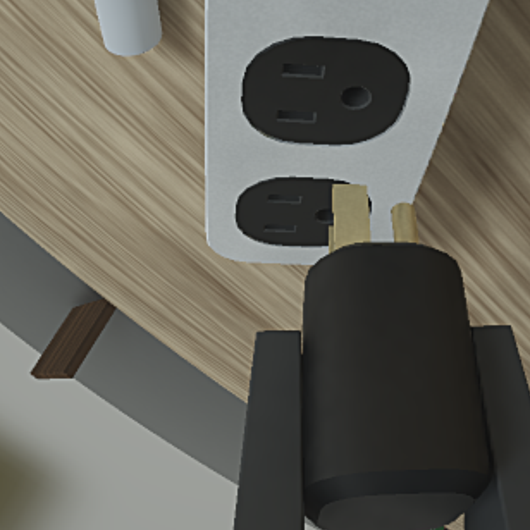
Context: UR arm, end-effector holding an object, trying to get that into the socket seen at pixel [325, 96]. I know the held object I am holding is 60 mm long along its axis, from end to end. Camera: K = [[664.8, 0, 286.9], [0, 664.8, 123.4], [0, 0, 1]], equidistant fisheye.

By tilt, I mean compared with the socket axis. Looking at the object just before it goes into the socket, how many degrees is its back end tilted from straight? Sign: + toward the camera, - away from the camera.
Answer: +5°

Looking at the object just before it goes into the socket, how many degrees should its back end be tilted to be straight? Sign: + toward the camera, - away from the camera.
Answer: -5°

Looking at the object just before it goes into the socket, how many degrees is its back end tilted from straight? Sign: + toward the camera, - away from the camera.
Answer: +5°

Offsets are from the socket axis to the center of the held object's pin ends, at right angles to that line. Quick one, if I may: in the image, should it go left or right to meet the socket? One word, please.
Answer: left

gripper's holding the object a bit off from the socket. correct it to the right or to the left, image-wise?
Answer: to the left

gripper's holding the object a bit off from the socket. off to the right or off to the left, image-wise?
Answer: to the right

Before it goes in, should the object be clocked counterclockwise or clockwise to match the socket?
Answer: clockwise

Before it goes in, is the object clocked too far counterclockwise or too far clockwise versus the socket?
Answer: counterclockwise

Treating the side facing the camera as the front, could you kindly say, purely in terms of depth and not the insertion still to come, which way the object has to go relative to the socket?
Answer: Toward the front
